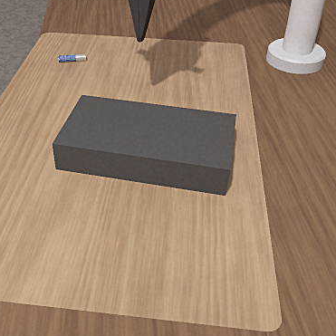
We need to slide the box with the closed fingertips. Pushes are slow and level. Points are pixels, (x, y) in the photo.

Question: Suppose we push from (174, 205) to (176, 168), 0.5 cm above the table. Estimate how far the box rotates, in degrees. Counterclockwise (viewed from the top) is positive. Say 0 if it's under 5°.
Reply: 12
